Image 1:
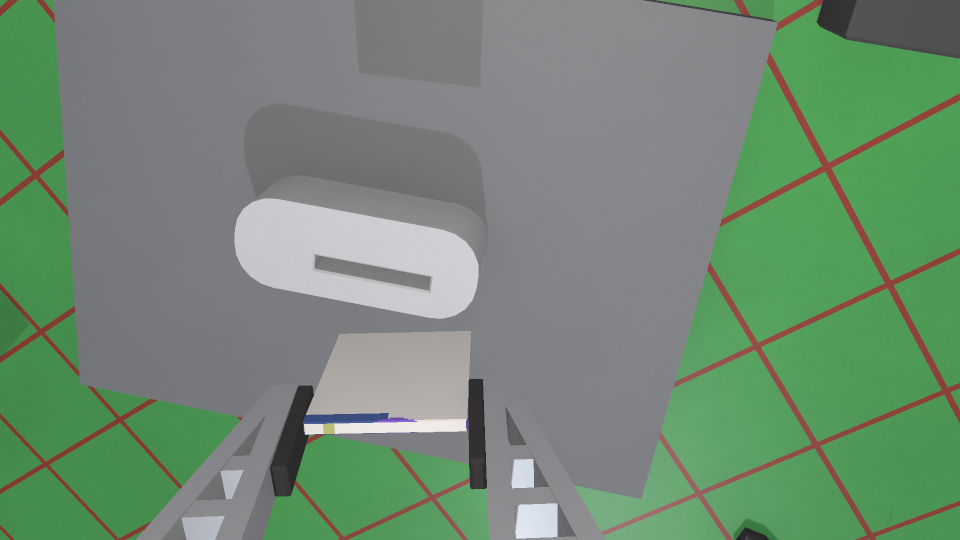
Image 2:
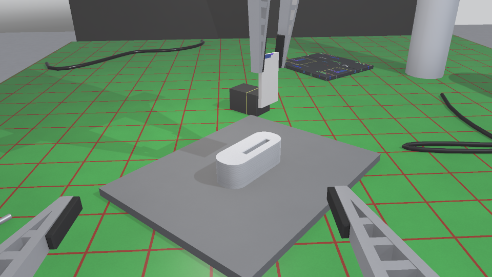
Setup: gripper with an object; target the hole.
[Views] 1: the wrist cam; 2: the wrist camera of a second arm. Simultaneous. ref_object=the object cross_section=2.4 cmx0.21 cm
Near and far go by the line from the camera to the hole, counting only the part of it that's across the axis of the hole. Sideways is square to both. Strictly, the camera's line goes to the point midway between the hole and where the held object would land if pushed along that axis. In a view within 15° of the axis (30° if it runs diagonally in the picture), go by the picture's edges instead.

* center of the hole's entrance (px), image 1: (371, 273)
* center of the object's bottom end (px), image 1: (405, 337)
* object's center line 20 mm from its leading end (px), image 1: (394, 388)
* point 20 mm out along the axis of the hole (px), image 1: (344, 315)
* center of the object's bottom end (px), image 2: (268, 104)
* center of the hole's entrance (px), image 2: (256, 145)
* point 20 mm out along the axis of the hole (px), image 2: (256, 117)
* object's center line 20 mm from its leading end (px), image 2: (268, 73)
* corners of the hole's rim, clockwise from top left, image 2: (242, 152), (266, 138), (270, 139), (246, 153)
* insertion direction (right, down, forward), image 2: [0.01, 0.90, 0.44]
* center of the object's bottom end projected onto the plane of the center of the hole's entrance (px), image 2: (267, 138)
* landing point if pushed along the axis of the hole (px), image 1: (430, 282)
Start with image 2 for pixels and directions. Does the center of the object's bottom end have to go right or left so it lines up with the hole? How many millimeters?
7 mm left
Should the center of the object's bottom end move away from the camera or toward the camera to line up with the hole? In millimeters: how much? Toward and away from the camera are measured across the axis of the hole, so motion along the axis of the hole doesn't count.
11 mm toward
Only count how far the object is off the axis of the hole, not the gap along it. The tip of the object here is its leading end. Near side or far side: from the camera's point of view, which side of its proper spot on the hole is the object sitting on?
Far side
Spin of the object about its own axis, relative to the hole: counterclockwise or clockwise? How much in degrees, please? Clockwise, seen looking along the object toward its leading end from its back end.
10° counterclockwise
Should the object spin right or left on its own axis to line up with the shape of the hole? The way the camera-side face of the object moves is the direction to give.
left
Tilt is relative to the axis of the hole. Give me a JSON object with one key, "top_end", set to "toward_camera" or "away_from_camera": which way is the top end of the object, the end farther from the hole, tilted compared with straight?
{"top_end": "away_from_camera"}
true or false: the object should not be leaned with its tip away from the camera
false
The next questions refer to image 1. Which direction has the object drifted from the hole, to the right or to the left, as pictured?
It has drifted to the right.
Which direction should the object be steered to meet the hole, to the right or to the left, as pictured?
It should be steered to the left.
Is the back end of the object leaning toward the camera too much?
Yes
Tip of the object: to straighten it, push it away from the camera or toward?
Toward
